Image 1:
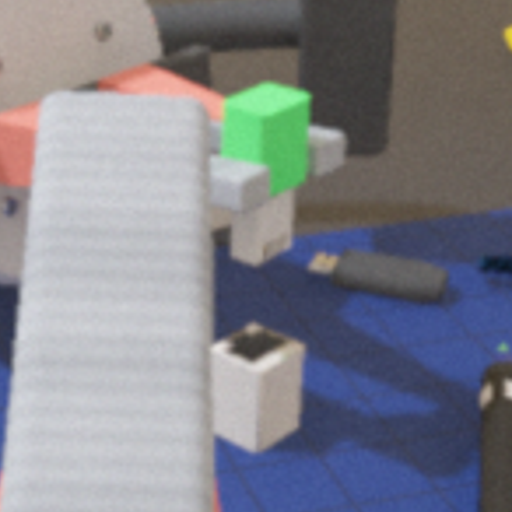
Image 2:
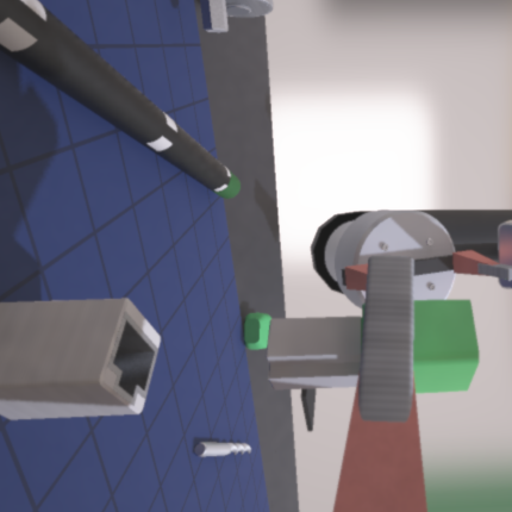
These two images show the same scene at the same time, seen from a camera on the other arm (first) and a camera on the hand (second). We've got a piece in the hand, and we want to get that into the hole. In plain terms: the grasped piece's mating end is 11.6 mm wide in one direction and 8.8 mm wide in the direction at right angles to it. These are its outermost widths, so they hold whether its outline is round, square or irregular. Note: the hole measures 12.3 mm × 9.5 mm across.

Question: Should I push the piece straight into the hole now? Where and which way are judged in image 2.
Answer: Yes. It's lined up and straight, so slide it straight in.
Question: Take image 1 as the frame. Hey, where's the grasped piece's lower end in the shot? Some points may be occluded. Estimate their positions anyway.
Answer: (260, 251)
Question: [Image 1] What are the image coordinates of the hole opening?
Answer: (257, 346)
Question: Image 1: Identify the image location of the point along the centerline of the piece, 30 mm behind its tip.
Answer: (266, 113)
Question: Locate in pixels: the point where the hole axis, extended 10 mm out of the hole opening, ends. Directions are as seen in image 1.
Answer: (259, 305)
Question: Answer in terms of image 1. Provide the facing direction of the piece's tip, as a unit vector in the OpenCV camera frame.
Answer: [0.02, 0.86, 0.51]
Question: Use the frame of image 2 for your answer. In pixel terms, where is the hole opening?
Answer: (135, 356)
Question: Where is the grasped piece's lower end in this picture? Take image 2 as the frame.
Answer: (273, 352)
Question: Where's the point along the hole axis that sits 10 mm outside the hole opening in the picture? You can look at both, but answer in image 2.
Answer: (196, 354)
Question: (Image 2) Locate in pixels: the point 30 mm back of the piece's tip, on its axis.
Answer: (451, 346)
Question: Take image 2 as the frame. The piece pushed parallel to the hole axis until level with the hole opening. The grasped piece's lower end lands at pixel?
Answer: (135, 358)
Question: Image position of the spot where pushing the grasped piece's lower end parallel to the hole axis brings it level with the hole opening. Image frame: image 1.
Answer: (256, 346)
